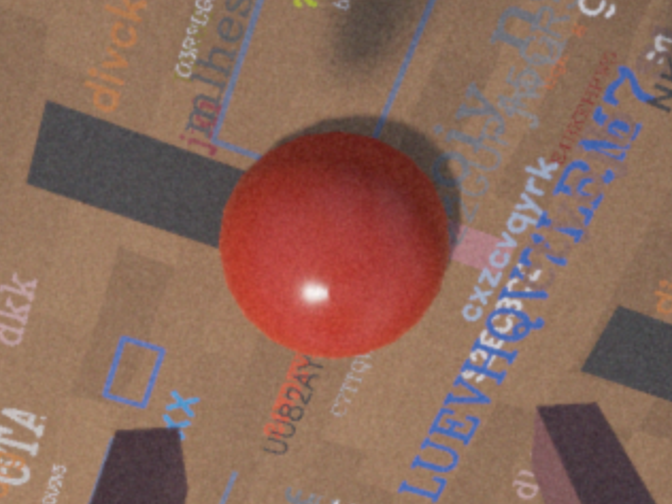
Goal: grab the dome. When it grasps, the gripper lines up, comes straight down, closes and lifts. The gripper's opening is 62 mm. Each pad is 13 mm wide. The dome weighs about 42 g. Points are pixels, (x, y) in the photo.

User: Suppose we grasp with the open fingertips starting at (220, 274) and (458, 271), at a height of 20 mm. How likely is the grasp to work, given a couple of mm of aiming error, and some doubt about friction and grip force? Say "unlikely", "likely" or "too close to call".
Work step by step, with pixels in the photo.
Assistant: Way in: clear.
The fingers overlap it by 12 mm from their tips.
They meet a corner or a slope.
That's too steep for friction to hold.
Answer: unlikely
